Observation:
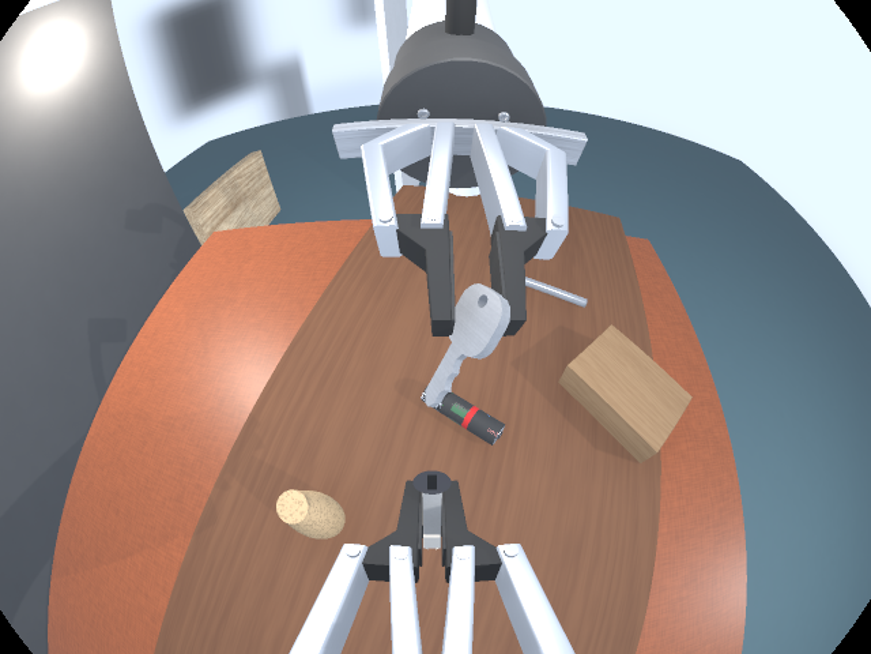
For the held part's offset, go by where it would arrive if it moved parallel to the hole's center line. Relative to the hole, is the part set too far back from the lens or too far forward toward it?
Too far back from the lens, 4 mm.

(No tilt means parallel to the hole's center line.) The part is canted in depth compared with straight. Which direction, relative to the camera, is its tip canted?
Away from the camera

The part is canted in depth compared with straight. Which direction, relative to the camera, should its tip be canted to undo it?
Toward the camera

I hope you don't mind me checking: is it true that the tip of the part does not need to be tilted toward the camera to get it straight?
No

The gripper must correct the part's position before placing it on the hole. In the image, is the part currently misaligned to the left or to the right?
To the left

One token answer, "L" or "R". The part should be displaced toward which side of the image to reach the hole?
R

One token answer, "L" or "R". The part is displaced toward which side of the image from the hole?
L

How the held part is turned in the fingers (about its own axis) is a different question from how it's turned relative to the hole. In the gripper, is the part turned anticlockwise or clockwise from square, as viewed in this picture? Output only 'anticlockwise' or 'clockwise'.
anticlockwise

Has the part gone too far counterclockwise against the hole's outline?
Yes

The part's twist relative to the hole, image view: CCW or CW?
CCW

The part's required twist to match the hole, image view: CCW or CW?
CW

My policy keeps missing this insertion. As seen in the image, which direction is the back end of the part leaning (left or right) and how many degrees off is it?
Right, 26.3 degrees

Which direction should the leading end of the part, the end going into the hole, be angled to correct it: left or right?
right
